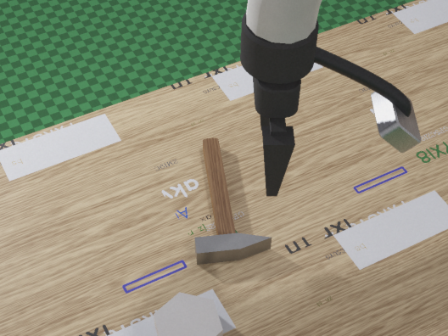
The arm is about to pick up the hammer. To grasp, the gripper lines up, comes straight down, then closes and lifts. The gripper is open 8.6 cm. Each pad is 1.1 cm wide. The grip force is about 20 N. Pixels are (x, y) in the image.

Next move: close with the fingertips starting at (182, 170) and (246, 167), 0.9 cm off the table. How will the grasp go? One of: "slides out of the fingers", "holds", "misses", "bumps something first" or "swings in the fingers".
swings in the fingers
